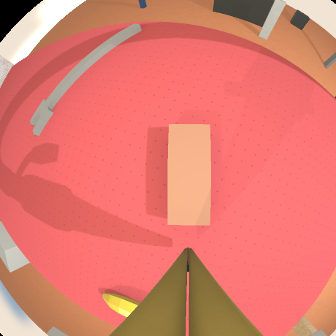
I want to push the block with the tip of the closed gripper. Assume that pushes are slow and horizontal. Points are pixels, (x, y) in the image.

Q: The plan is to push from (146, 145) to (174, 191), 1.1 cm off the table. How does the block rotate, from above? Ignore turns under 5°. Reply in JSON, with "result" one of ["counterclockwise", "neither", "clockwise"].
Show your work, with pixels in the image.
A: In the image, it goes mostly down.
The center of mass is at (189, 174).
The push's line passes left of the center of mass.
Pushing down, left of the center of mass, turns it counterclockwise.
Answer: {"result": "counterclockwise"}
